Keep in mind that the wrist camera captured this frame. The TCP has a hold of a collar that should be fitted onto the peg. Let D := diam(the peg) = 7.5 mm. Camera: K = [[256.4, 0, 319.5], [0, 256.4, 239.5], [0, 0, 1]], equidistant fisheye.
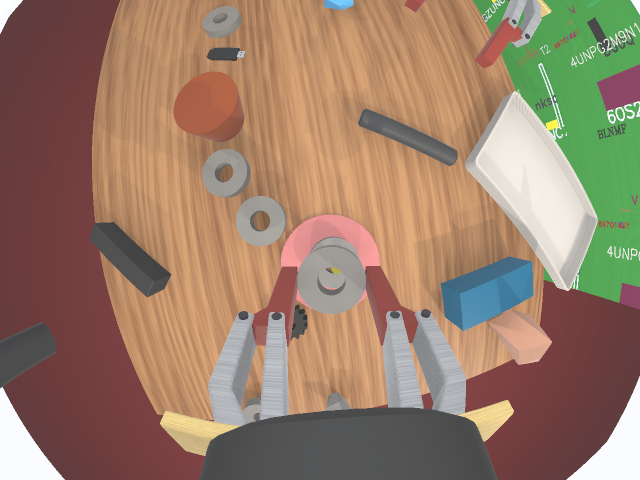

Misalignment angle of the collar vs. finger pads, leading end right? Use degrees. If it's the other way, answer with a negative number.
4
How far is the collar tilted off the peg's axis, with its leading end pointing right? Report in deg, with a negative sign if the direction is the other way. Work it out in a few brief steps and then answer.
Leading end at (331, 276)
10 mm back along its center line: (331, 280)
If it were straight, that would be at (333, 280)
The difference has a component of 1.6 px left
At about 1.66 px/mm, that's 1.6 / 1.66 = 1.0 mm
Its back end leans asin(1.0 / 10) = 6° that way, so its leading end points right
=> 6
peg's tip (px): (336, 268)
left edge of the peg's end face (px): (331, 268)
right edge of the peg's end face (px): (341, 268)
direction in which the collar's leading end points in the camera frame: [0.08, -0.08, 0.99]
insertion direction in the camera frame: [-0.02, -0.08, 1.00]
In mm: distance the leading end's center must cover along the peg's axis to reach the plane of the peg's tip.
Can't tell exactly from nearly end-on: about 11 to 31 mm. A side view would settle it.
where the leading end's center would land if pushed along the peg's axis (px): (330, 270)
